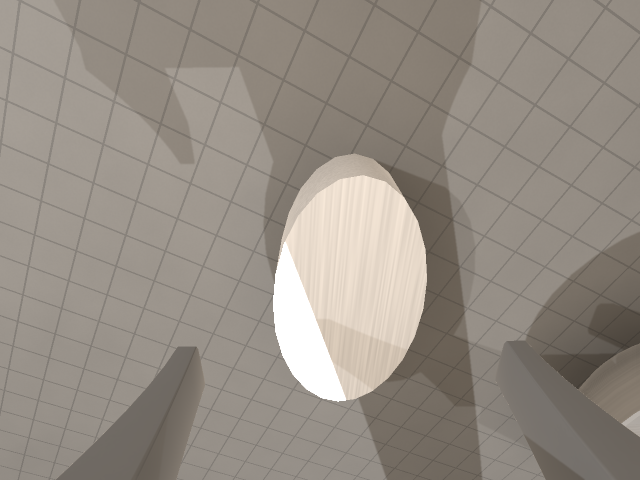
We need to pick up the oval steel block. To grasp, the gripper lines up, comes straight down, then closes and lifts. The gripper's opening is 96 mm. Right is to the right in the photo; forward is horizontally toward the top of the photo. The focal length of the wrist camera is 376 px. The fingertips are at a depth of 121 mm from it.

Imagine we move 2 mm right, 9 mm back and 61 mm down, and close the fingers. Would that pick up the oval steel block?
Yes.

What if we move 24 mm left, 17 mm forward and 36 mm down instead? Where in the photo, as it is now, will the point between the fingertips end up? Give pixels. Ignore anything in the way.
(282, 261)

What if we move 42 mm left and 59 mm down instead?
(247, 269)

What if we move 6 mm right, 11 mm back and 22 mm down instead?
(360, 342)

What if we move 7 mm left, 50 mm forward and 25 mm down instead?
(328, 189)
